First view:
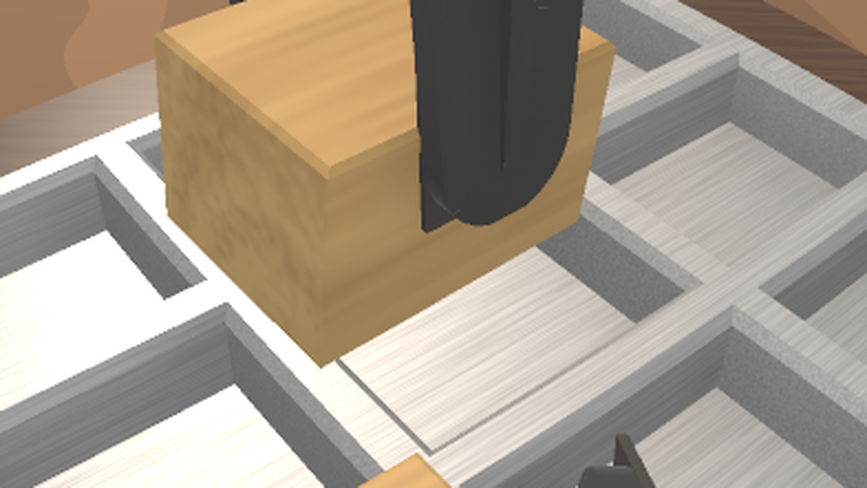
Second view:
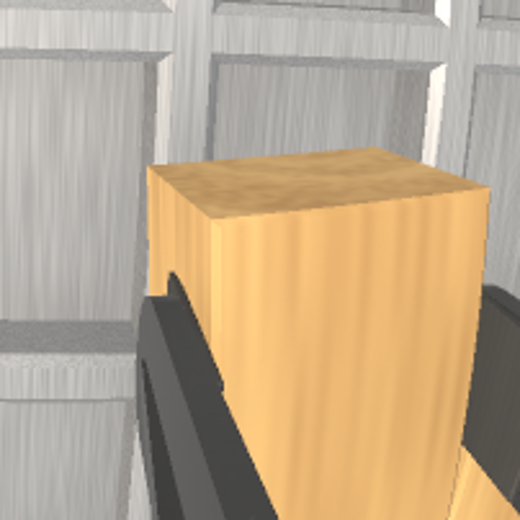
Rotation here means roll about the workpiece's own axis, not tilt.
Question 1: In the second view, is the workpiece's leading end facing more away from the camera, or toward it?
away

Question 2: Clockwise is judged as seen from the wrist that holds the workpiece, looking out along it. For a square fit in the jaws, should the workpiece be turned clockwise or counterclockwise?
clockwise
